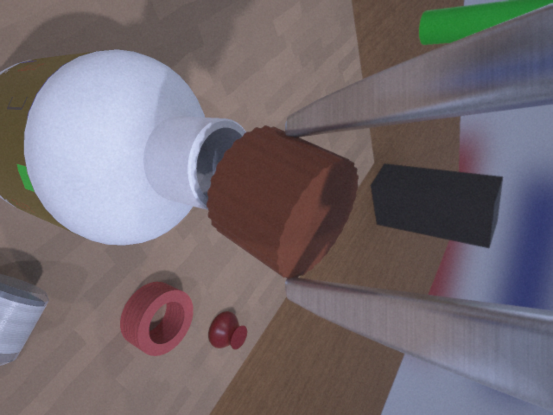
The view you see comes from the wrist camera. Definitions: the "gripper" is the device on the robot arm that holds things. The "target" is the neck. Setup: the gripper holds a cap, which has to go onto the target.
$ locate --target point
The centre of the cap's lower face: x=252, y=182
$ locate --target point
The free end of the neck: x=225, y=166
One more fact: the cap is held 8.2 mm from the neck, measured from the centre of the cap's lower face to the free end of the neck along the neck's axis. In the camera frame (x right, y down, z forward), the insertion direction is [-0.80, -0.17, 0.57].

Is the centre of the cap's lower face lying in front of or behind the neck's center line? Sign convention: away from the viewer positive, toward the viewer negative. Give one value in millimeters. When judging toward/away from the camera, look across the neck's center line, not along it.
2.5

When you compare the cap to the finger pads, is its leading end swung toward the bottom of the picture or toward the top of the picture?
Up

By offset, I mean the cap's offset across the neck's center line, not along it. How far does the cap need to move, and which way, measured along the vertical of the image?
3.2 mm toward the top

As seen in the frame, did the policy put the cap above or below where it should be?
Below

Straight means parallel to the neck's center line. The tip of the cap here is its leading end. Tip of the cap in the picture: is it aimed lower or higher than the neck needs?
higher

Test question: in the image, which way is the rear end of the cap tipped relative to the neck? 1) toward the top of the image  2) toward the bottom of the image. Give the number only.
2

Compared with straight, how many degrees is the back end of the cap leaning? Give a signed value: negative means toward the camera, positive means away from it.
+2°

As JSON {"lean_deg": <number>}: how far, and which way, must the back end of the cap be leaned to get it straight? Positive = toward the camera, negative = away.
{"lean_deg": 2}
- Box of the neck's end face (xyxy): [190, 120, 254, 210]
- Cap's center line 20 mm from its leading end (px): x=312, y=216
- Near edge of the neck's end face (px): x=191, y=160
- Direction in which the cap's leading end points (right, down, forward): [-0.75, -0.44, 0.50]
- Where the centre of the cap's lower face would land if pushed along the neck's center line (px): x=229, y=178
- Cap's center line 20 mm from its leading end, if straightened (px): x=317, y=194
